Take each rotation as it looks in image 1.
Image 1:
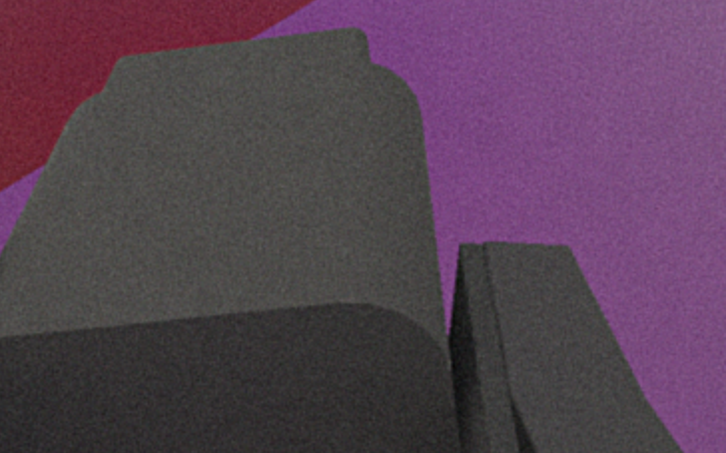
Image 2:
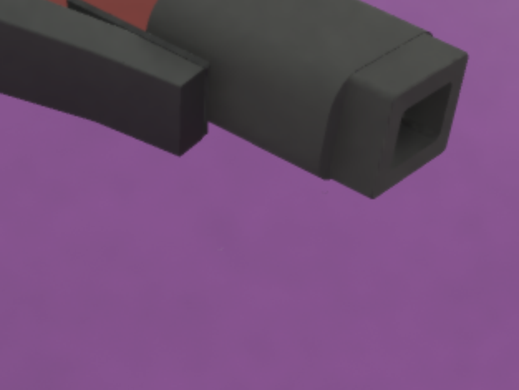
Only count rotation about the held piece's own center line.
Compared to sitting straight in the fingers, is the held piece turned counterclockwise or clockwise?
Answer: counterclockwise
